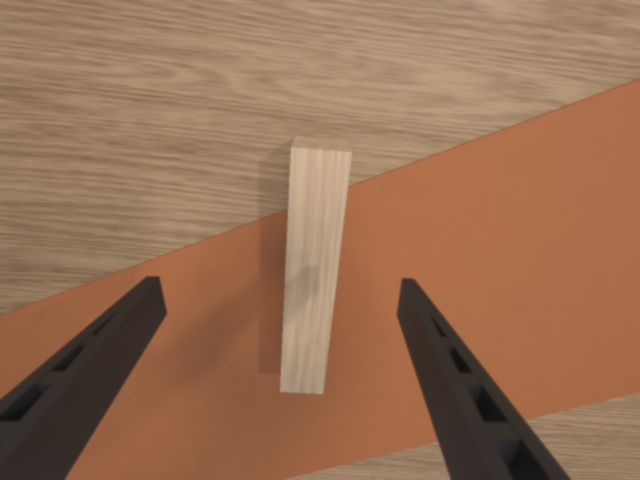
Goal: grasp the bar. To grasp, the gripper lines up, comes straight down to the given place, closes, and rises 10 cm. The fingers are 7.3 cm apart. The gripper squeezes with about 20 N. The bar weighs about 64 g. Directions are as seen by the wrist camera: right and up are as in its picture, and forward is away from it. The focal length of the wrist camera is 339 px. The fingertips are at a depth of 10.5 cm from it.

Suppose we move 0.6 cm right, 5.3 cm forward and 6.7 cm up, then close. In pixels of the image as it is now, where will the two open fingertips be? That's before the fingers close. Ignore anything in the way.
(229, 133) and (386, 135)

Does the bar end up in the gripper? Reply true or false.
true

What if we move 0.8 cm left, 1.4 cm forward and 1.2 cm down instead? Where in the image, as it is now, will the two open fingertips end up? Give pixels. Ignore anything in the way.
(159, 323) and (367, 324)

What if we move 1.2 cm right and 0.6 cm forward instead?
(209, 292) and (431, 294)
